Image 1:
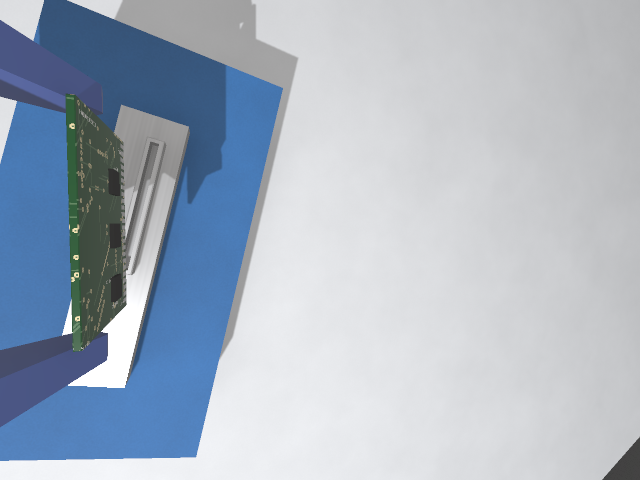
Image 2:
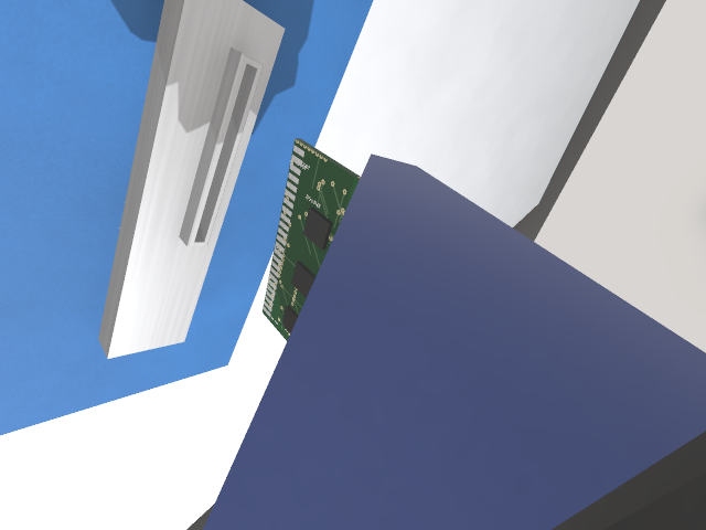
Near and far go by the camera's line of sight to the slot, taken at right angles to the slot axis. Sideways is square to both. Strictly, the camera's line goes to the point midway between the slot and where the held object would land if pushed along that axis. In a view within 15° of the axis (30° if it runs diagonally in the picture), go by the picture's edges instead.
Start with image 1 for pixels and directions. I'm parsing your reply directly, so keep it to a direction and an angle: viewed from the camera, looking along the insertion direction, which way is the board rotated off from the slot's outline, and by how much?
counterclockwise 13°
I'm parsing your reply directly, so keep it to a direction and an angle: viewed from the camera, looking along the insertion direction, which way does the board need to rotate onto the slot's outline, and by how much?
clockwise 13°
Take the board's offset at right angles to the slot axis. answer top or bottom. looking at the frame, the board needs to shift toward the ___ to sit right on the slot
top
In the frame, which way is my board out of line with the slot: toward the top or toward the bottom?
bottom
